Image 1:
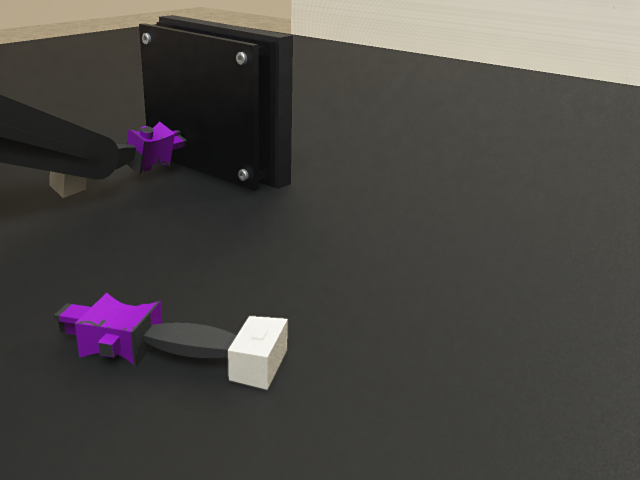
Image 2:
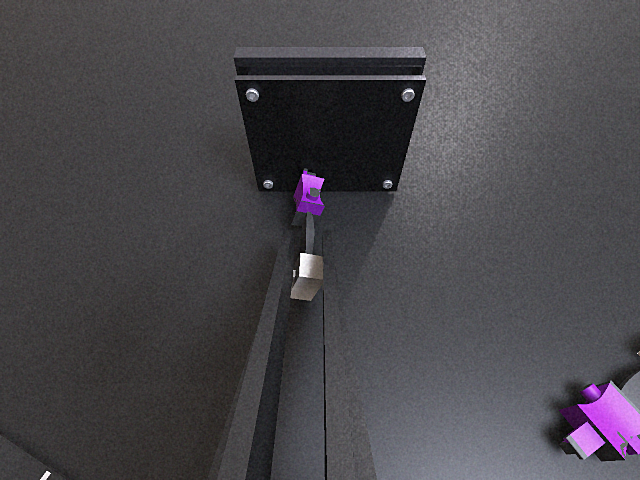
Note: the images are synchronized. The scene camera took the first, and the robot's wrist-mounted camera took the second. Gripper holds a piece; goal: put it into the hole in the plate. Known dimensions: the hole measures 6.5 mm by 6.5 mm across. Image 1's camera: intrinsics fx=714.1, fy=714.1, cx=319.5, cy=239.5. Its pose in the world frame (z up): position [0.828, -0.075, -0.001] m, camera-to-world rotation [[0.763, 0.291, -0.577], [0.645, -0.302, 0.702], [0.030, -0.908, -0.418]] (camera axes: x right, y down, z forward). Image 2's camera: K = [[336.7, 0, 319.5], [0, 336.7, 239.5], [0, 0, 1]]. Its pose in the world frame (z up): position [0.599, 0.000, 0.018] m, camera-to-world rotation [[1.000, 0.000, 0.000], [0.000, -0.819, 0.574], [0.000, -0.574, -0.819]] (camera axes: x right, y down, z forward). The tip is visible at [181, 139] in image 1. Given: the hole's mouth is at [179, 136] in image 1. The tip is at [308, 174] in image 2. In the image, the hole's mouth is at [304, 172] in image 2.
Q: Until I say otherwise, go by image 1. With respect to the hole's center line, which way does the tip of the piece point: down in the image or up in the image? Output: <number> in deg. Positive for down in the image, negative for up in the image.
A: 0
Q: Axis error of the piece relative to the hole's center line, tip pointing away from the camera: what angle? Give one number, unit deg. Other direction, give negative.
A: 0
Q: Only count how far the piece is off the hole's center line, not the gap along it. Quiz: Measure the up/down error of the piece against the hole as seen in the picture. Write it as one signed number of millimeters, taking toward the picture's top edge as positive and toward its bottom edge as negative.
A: -1.4 mm
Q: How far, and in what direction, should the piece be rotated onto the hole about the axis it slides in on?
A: 18 degrees counterclockwise
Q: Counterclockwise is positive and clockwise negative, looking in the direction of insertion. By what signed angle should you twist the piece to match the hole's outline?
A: +18°
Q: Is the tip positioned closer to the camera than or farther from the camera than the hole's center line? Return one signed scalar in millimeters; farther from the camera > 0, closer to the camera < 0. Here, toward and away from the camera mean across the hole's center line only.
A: -1.3
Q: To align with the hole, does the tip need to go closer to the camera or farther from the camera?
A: Farther
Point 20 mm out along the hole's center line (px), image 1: [141, 146]
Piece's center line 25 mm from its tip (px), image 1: [133, 152]
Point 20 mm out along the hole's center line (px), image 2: [303, 204]
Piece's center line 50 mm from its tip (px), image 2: [305, 267]
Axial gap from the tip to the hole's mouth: 0.5 mm
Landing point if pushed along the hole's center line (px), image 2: [308, 173]
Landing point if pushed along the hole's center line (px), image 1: [182, 139]
